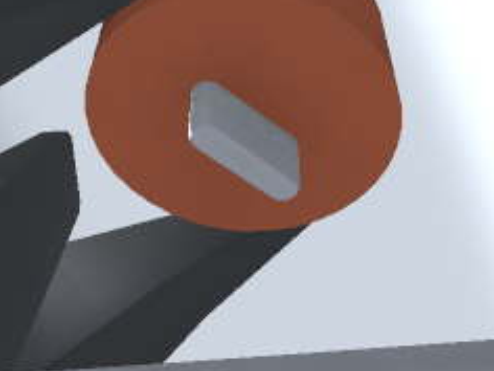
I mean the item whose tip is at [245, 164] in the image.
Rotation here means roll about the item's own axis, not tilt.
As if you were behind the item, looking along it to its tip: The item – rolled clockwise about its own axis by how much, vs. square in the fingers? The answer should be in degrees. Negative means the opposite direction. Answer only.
14
